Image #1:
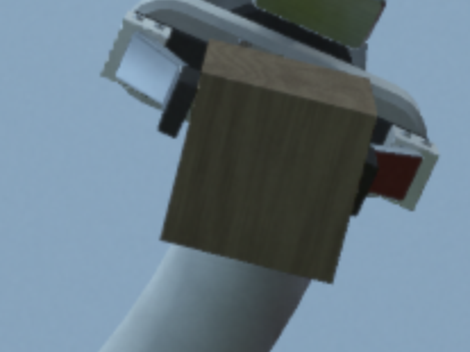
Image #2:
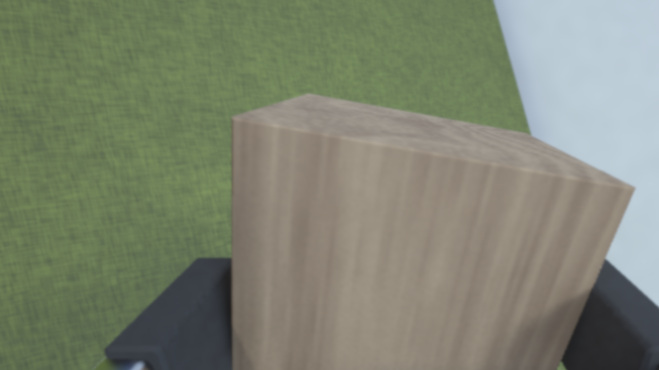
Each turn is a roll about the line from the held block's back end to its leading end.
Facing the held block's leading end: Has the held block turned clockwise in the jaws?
no

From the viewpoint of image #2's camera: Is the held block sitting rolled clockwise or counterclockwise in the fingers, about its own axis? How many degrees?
10 deg clockwise

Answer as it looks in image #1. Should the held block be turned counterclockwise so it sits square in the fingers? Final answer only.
no

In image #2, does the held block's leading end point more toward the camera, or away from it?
away

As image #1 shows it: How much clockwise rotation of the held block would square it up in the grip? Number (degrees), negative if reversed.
10
